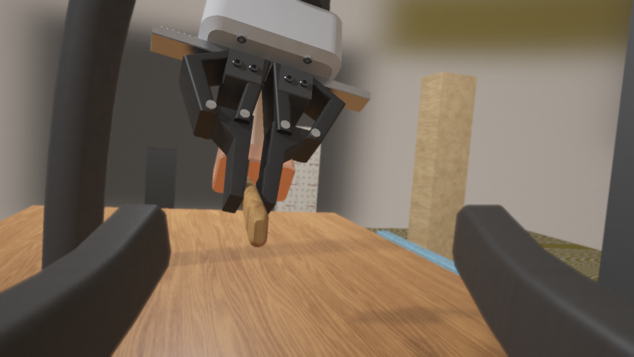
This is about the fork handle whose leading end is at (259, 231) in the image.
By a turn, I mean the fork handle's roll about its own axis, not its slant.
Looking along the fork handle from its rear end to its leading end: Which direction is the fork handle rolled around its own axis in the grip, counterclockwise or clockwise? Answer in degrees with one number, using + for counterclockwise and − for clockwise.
-10
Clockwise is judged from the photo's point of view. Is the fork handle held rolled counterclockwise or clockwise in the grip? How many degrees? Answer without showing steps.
10° counterclockwise
